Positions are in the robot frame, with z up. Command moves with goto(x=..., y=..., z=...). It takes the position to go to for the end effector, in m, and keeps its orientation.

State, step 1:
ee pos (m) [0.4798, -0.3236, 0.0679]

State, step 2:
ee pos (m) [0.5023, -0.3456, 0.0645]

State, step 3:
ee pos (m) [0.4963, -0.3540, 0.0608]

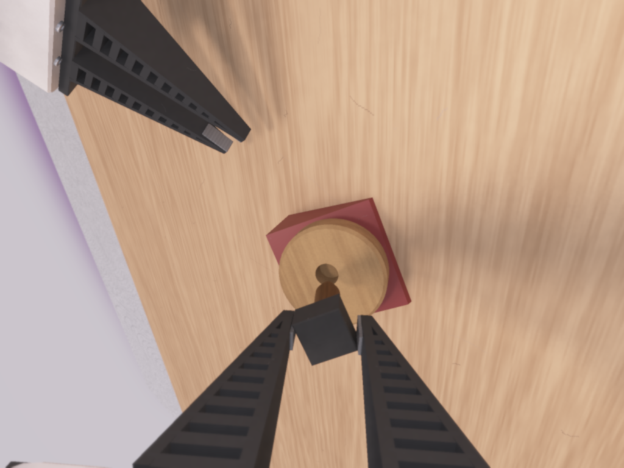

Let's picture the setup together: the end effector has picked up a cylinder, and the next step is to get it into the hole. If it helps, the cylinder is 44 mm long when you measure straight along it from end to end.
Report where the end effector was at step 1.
[0.4798, -0.3236, 0.0679]
